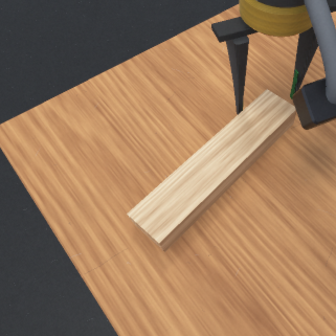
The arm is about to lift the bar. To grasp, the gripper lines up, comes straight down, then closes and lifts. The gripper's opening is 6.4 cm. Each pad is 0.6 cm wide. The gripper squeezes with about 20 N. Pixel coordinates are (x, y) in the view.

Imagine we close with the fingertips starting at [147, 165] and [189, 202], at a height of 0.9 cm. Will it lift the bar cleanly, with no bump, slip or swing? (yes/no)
no
